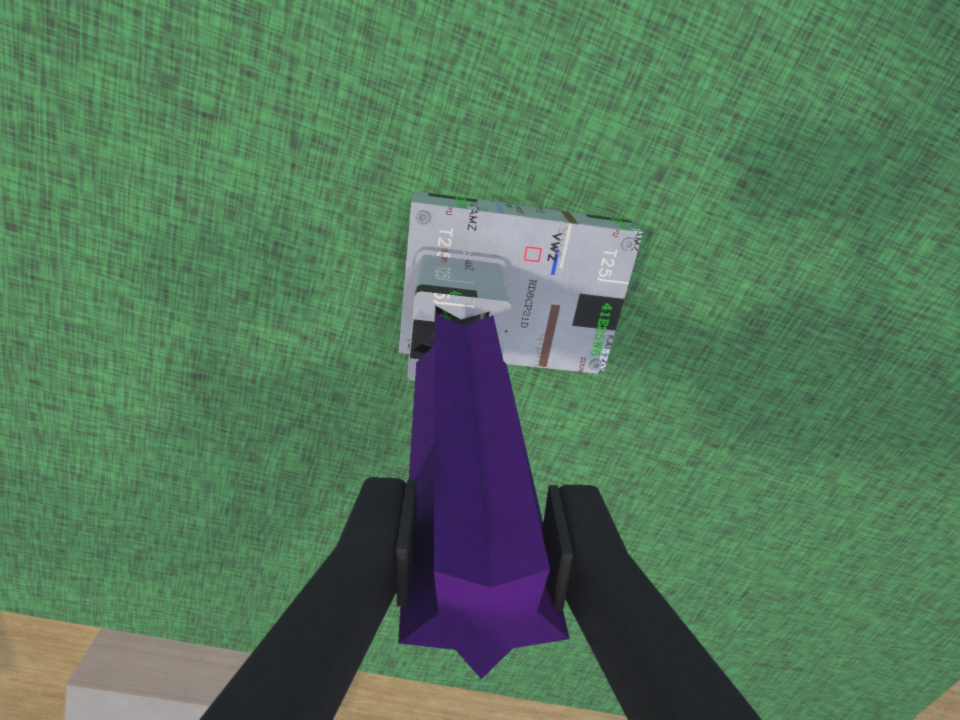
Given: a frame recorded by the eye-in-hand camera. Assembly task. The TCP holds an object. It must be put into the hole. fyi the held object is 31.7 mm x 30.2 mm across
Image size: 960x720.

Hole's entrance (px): (457, 342)
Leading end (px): (462, 350)
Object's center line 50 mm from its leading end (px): (470, 436)
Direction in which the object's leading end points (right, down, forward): [-0.07, -0.48, 0.88]
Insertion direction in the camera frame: [-0.04, -0.47, 0.88]
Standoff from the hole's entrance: 18 mm
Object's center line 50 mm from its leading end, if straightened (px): (465, 435)
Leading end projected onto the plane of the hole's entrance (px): (461, 328)

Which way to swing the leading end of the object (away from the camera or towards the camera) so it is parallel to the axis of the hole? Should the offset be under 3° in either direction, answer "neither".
neither

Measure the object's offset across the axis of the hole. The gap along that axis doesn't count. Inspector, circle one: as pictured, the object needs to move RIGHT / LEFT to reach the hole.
Left

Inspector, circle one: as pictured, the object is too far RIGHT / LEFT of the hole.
Right

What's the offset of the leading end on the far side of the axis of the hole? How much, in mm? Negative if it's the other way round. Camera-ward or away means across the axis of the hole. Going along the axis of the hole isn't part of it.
-6

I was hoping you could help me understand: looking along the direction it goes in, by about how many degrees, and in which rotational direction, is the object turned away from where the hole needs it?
5° counterclockwise

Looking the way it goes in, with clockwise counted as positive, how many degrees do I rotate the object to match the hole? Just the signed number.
+5
